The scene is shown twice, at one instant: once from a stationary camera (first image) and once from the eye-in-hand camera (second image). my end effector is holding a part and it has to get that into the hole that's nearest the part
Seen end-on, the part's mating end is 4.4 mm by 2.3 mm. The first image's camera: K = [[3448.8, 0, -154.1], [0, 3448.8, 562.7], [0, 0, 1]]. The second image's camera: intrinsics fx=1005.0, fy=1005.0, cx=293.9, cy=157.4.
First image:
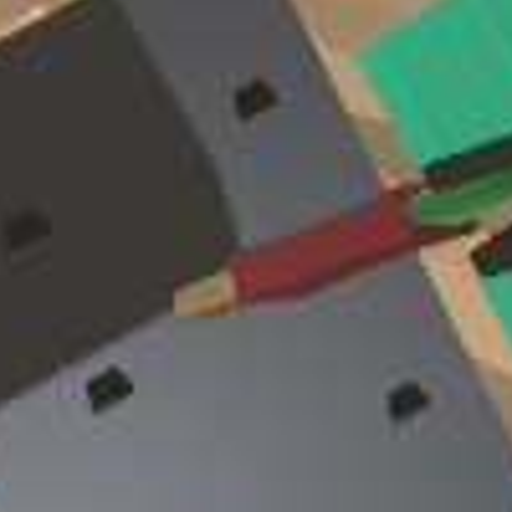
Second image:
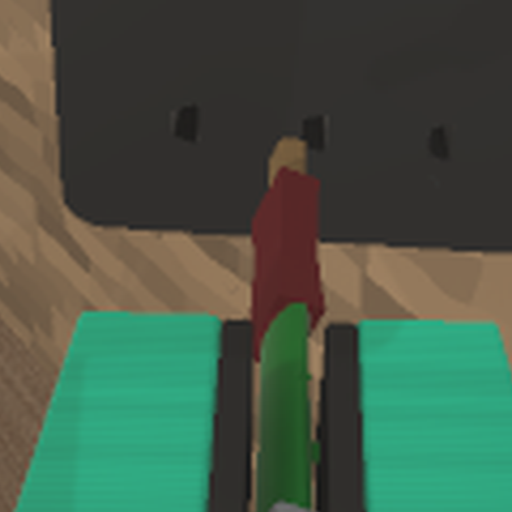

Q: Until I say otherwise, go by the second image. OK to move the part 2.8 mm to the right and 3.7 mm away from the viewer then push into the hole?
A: Not yet. Swing the part's rear end 4° away from the viewer, pivoting on its tip. Turn it 19° anticlockwise, as seen from its rear end. Then make that move, and slide it straight in.

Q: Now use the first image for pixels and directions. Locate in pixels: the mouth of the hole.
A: (108, 389)

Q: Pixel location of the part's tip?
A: (193, 304)

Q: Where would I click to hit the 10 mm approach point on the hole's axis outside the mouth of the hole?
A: (188, 360)

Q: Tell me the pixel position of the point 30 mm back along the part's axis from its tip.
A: (489, 188)

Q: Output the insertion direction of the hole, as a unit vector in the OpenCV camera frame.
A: [-0.51, 0.17, 0.84]

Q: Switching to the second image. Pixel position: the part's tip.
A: (285, 154)

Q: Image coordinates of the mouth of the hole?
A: (314, 133)

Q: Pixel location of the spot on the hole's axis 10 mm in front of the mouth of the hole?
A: (315, 190)

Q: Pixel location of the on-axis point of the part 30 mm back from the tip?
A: (283, 378)

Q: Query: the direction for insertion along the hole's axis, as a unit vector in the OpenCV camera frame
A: [0.00, -0.57, 0.82]

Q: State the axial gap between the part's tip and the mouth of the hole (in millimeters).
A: 9.2 mm

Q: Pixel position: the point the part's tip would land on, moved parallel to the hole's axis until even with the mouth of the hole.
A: (286, 103)

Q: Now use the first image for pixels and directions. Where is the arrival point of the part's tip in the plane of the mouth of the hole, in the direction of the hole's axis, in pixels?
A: (119, 332)

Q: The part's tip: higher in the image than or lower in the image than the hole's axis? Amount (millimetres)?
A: higher, 3.6 mm

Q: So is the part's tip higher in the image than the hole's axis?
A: yes
